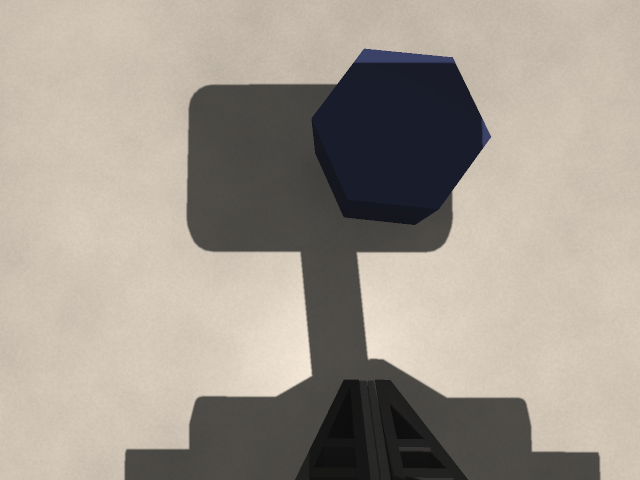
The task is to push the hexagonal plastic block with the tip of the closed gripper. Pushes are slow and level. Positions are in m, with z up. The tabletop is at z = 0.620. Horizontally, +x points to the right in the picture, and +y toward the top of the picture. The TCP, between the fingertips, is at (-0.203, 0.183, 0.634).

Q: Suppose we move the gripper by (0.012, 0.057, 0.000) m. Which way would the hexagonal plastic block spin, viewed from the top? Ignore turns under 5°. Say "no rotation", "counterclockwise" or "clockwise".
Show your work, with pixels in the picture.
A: The push goes from (366, 407) to (407, 197).
In the picture, it goes mostly up.
The center of mass is at (392, 146).
The push's line passes right of the center of mass.
Pushing up, right of the center of mass, turns it counterclockwise.
Answer: counterclockwise
